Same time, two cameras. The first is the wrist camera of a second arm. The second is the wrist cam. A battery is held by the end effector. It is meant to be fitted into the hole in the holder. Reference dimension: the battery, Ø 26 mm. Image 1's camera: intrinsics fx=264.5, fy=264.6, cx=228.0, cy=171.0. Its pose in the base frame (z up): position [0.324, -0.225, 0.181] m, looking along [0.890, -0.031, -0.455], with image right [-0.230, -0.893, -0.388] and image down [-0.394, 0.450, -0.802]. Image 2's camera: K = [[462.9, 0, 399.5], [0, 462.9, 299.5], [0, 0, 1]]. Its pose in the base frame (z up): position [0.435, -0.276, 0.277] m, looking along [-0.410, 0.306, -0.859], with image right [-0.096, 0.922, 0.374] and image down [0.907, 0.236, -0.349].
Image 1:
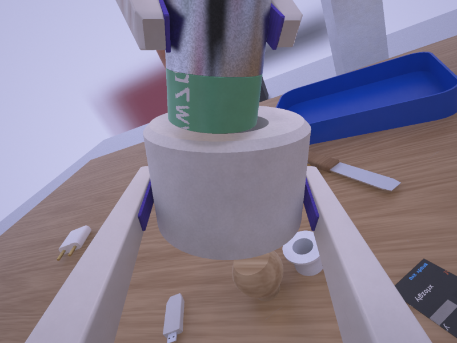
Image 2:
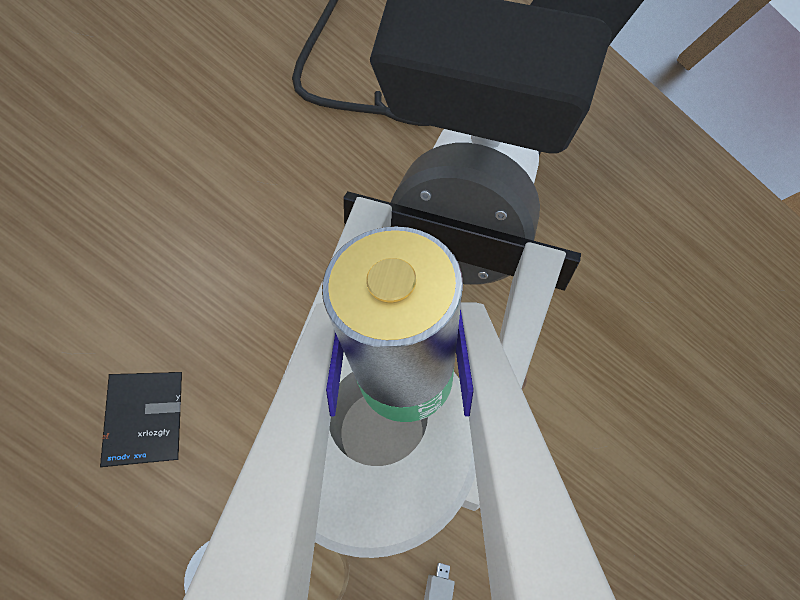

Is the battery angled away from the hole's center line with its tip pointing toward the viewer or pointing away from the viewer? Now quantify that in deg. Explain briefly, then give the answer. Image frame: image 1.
If it were straight, the battery would be seen about 77° from end-on
It's seen about 73° from end-on
Its tail end leans 77 - 73 = 4° toward the viewer, so its tip points away from the viewer
Answer: Away, 4°
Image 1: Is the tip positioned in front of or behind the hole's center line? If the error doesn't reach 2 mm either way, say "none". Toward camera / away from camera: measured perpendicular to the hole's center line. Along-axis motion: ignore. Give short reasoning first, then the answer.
Tip at [212, 119], hole at [227, 122]
Gap along the axis ≈ 3.7 mm
Pushed straight in, it lands at [213, 131]
Its miss has a component of 9.0 px toward the viewer
Scale that way ≈ 0.79 px/mm
Offset = 9.0 / 0.79 = 11.4 mm
Answer: In front
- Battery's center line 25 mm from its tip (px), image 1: [216, 23]
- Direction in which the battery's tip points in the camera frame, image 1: [-0.06, 0.88, 0.46]
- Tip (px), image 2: [406, 375]
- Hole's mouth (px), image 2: [377, 413]
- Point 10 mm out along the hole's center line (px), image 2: [376, 405]
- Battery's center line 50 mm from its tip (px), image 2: [391, 281]
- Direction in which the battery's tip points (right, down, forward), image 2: [0.06, 0.49, 0.87]
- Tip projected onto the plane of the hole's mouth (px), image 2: [405, 379]
